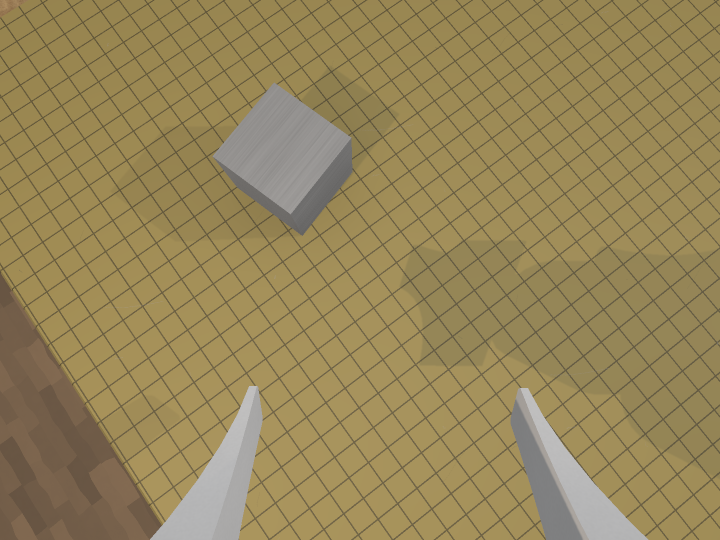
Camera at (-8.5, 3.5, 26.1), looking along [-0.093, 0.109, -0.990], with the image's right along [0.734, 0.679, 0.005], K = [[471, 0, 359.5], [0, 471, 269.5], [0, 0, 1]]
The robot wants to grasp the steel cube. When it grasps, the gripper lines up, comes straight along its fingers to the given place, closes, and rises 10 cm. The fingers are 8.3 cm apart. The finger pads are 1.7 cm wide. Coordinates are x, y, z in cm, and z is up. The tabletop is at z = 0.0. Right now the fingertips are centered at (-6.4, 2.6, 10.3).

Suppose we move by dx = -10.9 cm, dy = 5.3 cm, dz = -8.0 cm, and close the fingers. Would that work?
Yes

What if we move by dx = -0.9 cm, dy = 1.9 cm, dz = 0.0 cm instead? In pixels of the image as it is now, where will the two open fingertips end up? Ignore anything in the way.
(281, 339) and (530, 341)

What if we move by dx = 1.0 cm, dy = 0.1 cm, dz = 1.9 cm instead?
(275, 433) and (567, 435)
